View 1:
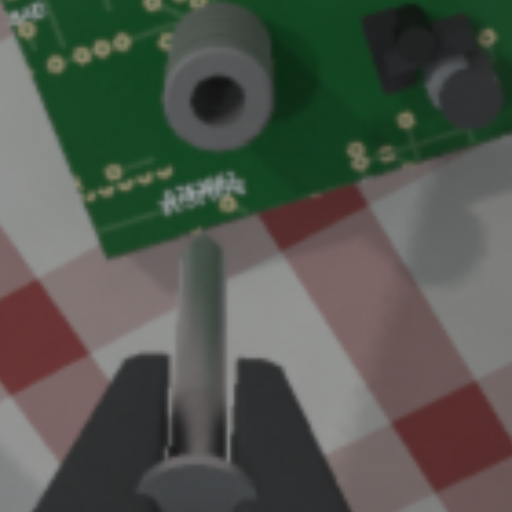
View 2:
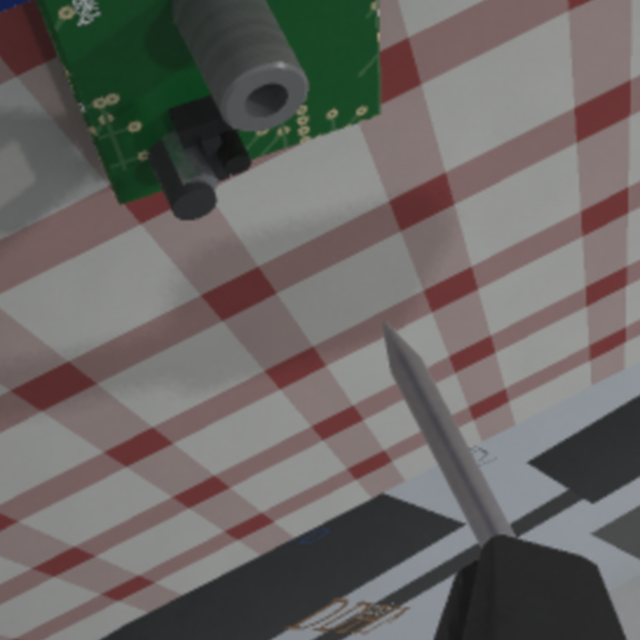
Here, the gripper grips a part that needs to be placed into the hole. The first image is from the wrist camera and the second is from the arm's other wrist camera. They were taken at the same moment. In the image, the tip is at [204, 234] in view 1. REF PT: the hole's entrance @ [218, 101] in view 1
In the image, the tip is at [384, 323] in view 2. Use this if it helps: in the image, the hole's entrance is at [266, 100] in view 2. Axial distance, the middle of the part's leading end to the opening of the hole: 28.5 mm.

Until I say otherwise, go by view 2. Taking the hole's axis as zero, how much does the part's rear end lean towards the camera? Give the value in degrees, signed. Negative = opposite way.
-0.8
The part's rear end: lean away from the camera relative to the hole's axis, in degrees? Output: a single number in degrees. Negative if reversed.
0.8
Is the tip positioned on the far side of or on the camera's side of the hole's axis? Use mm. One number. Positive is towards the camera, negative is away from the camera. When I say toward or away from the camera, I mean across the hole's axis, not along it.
0.5
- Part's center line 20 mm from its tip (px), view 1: [200, 364]
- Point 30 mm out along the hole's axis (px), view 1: [212, 243]
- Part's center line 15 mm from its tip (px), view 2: [454, 457]
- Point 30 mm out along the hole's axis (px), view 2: [389, 339]
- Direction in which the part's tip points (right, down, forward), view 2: [-0.45, -0.85, 0.27]
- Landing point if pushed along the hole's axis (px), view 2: [267, 96]
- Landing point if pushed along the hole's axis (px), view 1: [211, 101]
